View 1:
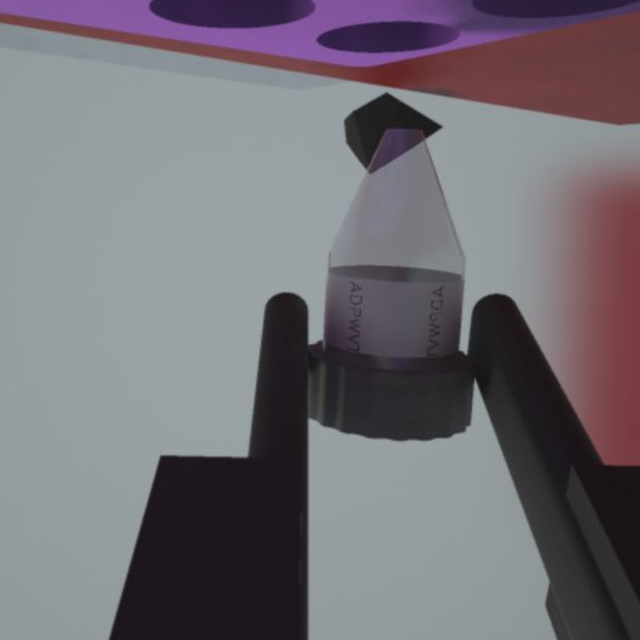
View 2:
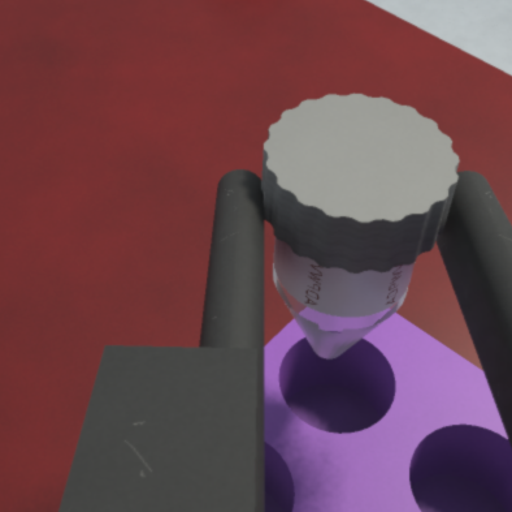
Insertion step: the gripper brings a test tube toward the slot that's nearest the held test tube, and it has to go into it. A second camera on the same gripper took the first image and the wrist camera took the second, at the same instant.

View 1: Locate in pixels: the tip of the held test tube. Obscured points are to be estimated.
(404, 130)
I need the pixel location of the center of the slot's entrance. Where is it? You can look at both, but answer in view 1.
(387, 38)
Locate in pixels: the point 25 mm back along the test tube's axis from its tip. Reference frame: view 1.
(396, 254)
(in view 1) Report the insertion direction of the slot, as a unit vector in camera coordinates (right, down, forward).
[0.00, -0.99, -0.11]
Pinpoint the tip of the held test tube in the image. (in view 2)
(327, 346)
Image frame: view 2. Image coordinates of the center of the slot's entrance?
(336, 379)
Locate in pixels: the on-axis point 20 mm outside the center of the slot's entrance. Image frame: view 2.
(342, 332)
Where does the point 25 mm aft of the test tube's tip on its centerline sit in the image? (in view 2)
(339, 274)
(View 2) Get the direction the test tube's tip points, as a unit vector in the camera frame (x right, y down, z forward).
[0.00, 0.74, 0.68]
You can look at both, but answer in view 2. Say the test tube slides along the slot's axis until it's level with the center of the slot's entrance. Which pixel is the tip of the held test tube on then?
(323, 388)
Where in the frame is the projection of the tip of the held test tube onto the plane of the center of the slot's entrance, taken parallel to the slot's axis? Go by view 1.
(406, 35)
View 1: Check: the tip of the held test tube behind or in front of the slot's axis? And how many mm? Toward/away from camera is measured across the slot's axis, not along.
2.1 mm in front
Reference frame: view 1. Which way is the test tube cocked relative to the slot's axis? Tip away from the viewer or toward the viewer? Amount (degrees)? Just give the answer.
1.9° toward
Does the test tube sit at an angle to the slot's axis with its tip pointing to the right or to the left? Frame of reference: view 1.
right
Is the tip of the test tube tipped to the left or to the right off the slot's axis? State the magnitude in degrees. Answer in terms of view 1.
2.6° right
